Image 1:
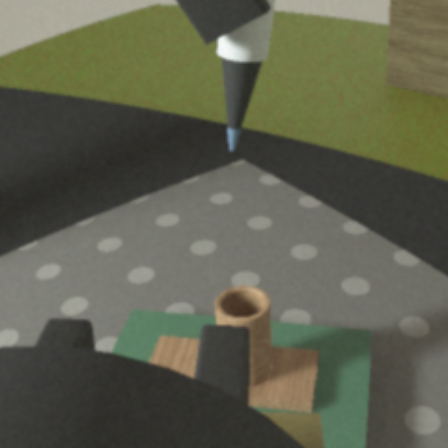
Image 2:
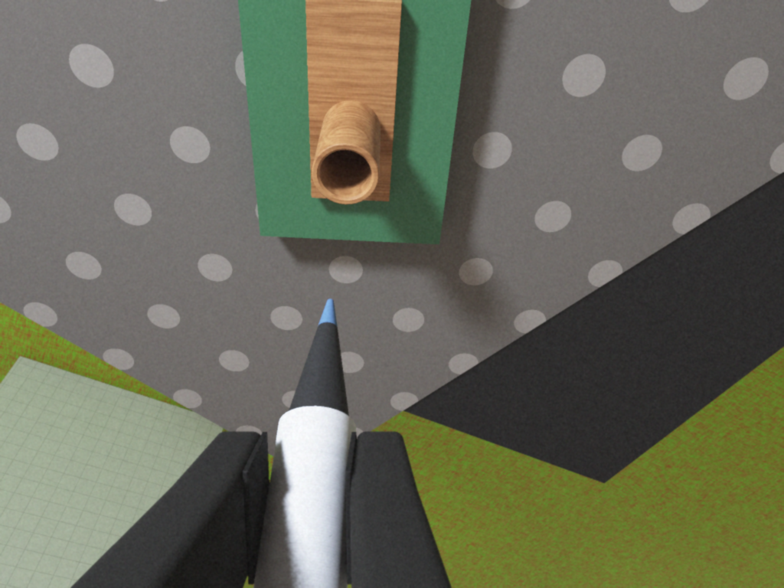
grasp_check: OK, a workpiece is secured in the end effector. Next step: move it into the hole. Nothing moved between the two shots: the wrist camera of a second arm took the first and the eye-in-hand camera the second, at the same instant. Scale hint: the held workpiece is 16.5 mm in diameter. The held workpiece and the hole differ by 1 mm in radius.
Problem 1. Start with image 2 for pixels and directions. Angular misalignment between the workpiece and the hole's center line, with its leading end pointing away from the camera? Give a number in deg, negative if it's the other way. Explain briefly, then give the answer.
If it were straight, the workpiece would be seen about 40° from end-on
It's seen about 49° from end-on
Its tail end leans 49 - 40 = 9° farther from the camera, so its leading end points closer to the camera
Answer: -9
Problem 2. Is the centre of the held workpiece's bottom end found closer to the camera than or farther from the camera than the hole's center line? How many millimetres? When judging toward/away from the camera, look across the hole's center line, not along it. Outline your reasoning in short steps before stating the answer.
Image 2: leading end at (330, 301), hole at (345, 175)
Image 1: leading end at (232, 149), hole at (242, 302)
Let g be the gap along the axis, d the offset away from image 2's camera, and s the offset to the right in image 2
s ≈ 0.5 mm
In image 2 it looks 32.1 mm out along the axis: 0.46 g + 0.89 d = 32.1
In image 1 it looks 55.0 mm out along the axis: 0.78 g - 0.21 d + 0.6 s = 55.0
Solving: g = 70.1 mm, d = -0.2 mm
Answer: 0.2 mm closer
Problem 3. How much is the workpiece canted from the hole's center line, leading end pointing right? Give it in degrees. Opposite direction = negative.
-1
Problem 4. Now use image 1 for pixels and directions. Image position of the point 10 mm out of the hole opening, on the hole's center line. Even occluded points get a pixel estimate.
(241, 283)
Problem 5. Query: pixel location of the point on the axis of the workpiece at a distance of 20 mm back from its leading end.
(237, 98)
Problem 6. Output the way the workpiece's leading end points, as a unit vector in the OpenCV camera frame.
[-0.10, 0.72, 0.68]
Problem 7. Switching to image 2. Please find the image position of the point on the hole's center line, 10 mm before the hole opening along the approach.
(343, 188)
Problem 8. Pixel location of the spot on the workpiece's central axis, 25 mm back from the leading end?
(322, 382)
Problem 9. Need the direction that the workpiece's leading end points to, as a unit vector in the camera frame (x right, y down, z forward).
[0.01, -0.73, 0.68]
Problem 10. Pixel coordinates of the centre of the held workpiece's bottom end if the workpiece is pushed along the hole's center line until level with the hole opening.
(346, 175)
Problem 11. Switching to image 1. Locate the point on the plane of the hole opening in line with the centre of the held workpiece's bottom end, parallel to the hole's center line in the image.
(242, 301)
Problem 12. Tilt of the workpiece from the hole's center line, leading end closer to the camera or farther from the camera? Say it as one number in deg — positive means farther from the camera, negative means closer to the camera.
2
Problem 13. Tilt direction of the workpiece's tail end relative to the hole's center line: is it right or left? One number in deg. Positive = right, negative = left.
9
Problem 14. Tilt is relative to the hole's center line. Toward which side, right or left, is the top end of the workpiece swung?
right
